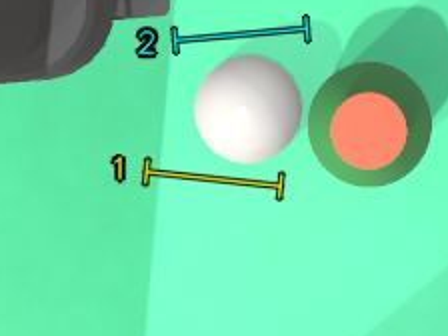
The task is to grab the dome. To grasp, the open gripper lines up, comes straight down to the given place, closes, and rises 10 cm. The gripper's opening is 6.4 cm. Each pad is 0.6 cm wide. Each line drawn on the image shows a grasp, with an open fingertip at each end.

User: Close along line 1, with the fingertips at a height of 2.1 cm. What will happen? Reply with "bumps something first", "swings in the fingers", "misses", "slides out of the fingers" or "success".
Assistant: misses
